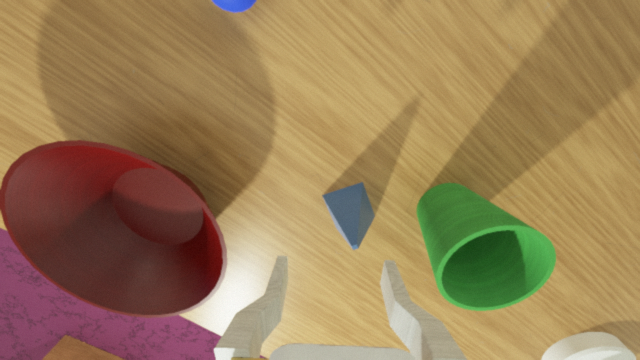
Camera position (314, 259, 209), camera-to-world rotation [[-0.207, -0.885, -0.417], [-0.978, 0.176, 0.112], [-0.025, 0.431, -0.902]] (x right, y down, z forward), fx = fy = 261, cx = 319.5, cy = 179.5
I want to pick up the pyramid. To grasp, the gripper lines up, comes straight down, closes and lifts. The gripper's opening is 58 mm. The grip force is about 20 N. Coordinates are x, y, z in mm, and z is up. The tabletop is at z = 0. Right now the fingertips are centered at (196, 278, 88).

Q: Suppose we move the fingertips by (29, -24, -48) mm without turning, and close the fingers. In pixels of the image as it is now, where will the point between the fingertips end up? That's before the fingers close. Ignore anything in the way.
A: (358, 186)

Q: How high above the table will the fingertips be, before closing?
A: 39 mm

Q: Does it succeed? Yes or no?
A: No

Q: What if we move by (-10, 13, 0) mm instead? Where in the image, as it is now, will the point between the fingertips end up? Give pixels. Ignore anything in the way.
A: (317, 284)

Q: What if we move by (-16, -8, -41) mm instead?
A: (347, 245)

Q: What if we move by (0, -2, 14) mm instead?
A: (338, 287)

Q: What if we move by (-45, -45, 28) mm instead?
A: (427, 354)

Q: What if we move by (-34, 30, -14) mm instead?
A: (301, 296)

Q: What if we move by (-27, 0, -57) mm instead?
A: (339, 244)

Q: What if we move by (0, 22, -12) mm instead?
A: (301, 261)

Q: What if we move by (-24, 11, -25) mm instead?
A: (325, 271)
